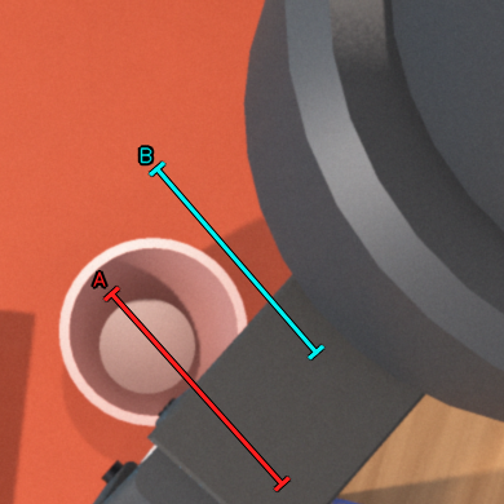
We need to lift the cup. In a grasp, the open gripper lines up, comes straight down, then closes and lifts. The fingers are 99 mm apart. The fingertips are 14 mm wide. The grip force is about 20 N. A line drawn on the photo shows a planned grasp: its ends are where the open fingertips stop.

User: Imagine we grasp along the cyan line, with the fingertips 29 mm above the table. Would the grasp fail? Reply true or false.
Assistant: true
